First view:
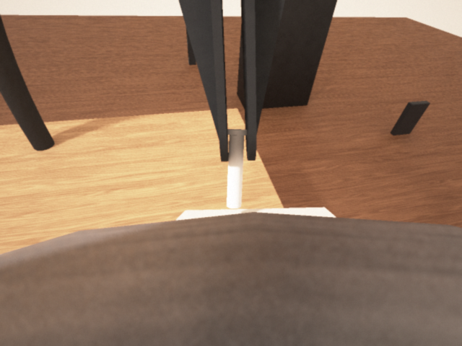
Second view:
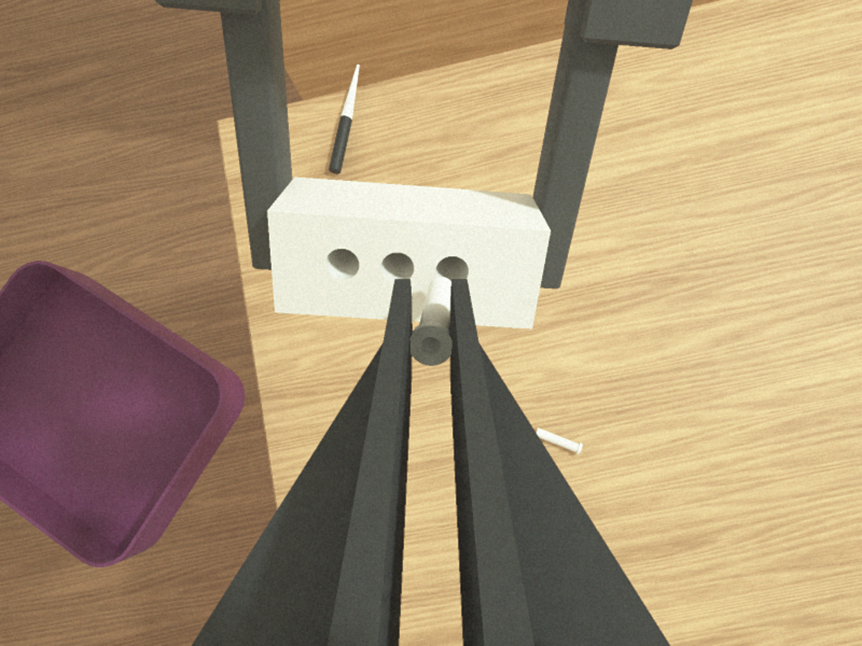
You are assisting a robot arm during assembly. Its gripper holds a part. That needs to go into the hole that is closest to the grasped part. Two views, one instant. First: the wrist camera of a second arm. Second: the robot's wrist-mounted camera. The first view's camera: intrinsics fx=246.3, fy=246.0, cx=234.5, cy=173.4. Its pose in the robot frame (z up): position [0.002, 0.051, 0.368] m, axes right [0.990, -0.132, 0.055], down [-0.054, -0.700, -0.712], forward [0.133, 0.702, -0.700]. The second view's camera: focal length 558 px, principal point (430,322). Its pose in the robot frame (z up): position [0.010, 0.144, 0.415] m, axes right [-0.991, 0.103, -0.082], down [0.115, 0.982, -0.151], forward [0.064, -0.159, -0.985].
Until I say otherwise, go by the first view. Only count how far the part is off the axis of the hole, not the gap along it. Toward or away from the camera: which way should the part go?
Toward the camera
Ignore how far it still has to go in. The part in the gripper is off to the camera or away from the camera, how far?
Away from the camera, 2.5 mm.
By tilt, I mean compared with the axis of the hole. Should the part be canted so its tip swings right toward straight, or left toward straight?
Right
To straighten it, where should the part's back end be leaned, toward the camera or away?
It should be leaned away from the camera.
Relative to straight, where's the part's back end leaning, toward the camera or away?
It's leaning toward the camera.
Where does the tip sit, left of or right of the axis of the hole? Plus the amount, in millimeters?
2.8 mm right
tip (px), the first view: (234,205)
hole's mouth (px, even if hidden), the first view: (227,218)
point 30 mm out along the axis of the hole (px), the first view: (224,146)
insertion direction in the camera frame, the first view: [0.04, 0.99, 0.11]
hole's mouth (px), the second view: (452,271)
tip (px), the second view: (441,289)
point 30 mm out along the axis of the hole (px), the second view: (457,333)
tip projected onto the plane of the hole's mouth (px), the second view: (440,280)
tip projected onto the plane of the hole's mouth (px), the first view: (234,216)
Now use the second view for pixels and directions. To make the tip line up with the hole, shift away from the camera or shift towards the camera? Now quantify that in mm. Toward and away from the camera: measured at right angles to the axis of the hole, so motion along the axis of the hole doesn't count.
2.3 mm towards
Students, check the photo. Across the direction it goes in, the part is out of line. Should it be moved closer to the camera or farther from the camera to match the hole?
Closer
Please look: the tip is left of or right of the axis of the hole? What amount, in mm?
2.9 mm left
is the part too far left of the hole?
yes
